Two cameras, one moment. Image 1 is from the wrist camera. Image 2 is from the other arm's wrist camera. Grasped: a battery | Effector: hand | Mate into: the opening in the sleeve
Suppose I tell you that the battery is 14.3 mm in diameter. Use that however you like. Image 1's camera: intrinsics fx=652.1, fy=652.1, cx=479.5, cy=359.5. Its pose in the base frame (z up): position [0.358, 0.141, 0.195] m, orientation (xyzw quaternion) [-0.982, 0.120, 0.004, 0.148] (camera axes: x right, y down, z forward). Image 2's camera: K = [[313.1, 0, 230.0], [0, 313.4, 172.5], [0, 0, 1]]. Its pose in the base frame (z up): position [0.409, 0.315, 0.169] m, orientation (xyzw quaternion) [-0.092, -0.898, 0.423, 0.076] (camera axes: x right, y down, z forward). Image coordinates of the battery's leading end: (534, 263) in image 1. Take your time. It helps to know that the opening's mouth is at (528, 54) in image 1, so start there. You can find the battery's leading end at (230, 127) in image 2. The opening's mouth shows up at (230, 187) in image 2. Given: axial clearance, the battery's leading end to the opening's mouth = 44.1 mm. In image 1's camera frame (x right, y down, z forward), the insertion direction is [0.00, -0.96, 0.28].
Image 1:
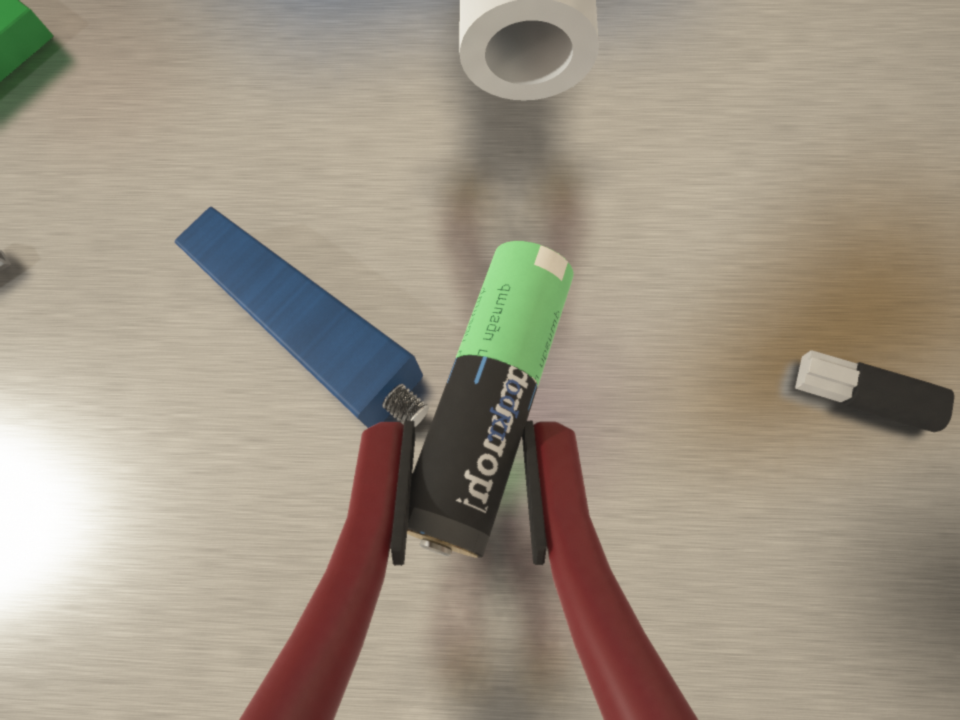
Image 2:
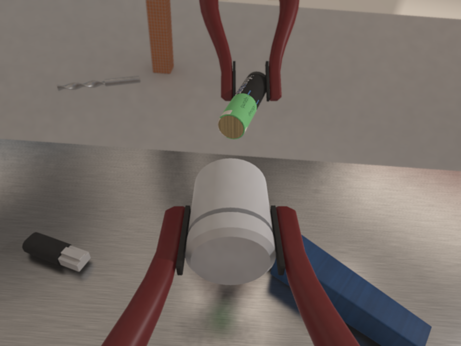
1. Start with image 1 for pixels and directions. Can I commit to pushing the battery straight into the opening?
Not yet. Swing the battery's rear end 18.5 degrees to the right and 5.8 degrees away from the viewer, pivoting on its leading end. Then slide it straight in.
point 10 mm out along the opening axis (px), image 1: (530, 98)
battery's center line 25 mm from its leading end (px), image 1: (489, 392)
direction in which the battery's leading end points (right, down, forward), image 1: [0.32, -0.89, 0.33]
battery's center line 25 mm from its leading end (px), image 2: (245, 102)
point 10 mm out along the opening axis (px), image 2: (230, 170)
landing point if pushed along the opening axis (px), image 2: (230, 187)
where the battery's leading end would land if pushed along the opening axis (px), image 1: (528, 54)
